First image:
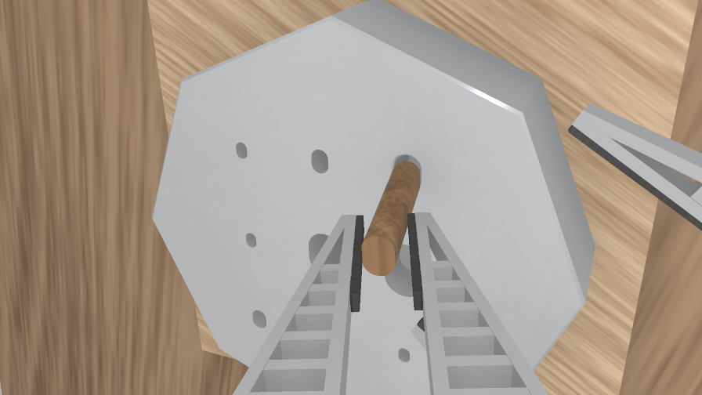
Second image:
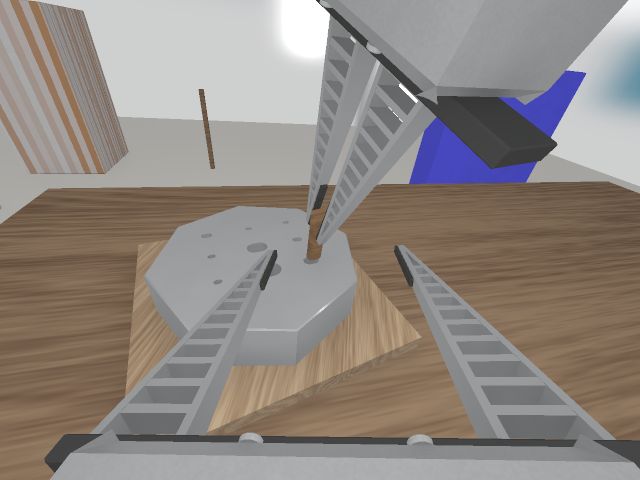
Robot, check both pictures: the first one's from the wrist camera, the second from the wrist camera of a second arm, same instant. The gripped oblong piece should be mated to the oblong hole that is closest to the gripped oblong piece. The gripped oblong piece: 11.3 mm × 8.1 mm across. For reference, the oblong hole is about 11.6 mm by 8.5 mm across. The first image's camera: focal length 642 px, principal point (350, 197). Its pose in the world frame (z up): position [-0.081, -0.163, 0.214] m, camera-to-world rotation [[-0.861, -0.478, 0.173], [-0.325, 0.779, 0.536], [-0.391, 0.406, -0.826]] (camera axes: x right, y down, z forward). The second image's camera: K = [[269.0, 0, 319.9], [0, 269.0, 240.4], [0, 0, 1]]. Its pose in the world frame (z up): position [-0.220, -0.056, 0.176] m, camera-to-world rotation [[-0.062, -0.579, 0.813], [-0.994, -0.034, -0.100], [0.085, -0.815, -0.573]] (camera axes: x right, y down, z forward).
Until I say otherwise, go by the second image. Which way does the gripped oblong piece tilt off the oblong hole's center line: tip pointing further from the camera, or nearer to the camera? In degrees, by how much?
10 degrees further
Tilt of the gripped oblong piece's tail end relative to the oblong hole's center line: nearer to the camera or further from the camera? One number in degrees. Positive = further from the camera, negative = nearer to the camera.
-10
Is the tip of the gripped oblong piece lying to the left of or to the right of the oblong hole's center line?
Right
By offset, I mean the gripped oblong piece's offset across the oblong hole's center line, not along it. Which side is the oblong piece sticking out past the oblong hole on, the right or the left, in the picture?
right
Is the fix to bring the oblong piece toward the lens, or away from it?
Away from the lens, 1.2 mm.
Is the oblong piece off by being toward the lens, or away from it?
Toward the lens, 1.2 mm.
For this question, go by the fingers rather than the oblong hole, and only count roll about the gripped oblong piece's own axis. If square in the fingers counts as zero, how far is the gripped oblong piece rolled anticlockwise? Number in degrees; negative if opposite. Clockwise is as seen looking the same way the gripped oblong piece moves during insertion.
0
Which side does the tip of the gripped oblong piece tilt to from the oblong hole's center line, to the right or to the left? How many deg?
2 degrees left
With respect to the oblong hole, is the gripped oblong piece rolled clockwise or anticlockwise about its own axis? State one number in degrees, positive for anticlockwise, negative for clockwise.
2
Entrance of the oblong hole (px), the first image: (406, 173)
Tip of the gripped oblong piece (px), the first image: (406, 178)
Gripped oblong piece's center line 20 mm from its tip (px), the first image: (394, 211)
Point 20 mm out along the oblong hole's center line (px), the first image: (383, 201)
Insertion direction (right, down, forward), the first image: [0.39, -0.41, 0.83]
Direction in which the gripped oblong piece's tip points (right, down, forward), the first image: [0.24, -0.47, 0.85]
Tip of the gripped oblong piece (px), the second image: (313, 255)
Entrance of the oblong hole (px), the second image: (311, 259)
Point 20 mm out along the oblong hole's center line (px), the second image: (313, 238)
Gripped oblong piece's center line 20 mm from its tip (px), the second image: (316, 236)
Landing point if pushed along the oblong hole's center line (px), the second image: (313, 261)
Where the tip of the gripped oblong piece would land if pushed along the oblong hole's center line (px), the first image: (412, 171)
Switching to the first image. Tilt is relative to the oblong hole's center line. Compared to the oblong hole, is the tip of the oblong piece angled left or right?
Left.
